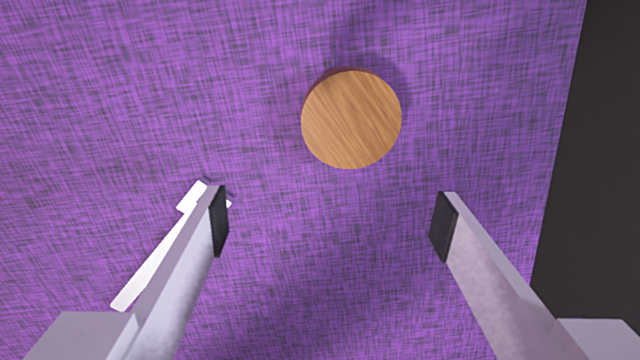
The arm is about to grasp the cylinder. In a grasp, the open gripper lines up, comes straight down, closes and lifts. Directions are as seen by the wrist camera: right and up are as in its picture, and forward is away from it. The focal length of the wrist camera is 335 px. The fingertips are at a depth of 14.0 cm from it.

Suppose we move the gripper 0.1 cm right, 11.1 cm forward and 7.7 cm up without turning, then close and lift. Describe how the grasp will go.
A finger hits the cylinder on the way in.

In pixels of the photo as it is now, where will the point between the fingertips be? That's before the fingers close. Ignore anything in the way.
[327, 95]

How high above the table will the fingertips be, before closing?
-0.7 cm
